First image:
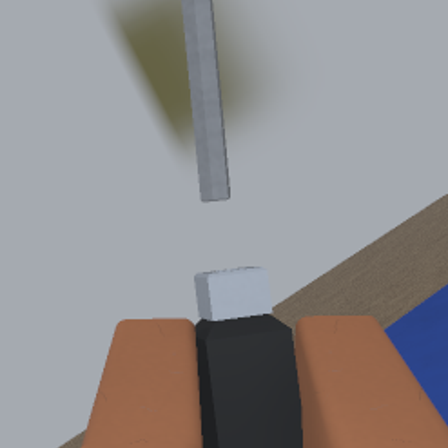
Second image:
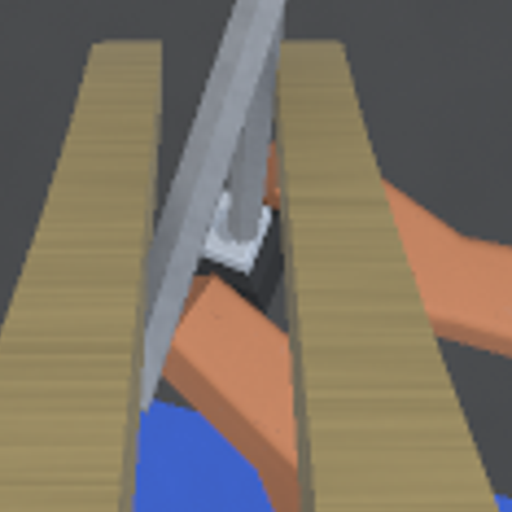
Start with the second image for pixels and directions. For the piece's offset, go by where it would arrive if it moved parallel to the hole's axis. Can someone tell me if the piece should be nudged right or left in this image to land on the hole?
It should be nudged left.
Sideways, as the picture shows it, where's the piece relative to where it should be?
Too far right
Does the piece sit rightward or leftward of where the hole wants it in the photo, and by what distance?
Rightward, 2.2 mm
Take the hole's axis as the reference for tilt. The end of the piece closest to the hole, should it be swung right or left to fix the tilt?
It should be swung right.
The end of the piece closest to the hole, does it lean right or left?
It leans left.
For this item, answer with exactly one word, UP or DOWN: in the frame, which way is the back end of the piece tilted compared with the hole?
DOWN
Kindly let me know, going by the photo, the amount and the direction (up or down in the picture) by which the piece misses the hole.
Down, 2.4 mm
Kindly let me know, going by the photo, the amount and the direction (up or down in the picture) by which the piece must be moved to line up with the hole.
Up, 2.4 mm
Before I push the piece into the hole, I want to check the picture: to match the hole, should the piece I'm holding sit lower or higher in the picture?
higher
